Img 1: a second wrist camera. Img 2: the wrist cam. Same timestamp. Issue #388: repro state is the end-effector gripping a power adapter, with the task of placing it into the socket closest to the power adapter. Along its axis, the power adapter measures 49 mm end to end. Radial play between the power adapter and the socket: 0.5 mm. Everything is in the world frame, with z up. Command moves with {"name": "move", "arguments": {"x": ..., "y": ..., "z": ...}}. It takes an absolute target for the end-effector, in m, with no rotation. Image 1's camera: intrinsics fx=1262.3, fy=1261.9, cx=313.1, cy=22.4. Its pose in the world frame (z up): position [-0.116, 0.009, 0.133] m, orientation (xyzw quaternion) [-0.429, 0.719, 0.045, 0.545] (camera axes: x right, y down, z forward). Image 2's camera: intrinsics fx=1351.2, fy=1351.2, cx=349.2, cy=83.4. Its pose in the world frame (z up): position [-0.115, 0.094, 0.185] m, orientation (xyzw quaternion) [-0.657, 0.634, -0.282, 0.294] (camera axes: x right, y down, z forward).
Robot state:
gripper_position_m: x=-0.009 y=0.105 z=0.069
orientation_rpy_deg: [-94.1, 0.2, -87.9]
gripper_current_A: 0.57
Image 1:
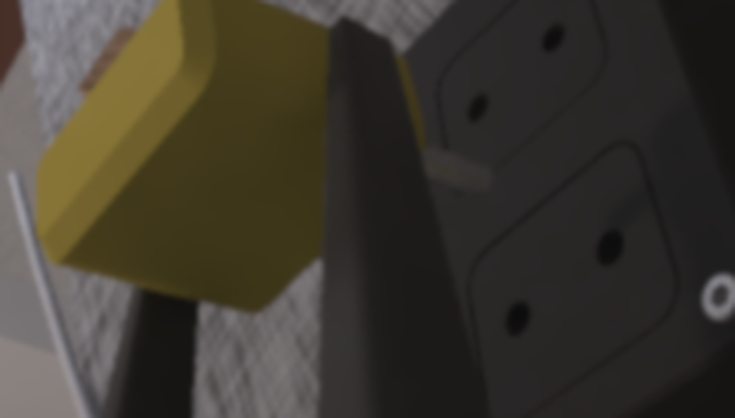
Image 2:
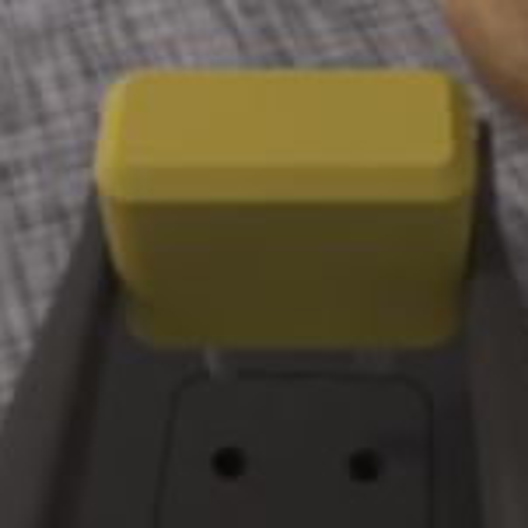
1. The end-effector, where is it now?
x=-0.009 y=0.105 z=0.069
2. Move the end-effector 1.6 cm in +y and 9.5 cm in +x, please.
{"name": "move", "arguments": {"x": 0.086, "y": 0.121, "z": 0.069}}
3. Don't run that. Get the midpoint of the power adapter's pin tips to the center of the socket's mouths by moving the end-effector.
{"name": "move", "arguments": {"x": -0.009, "y": 0.106, "z": 0.046}}
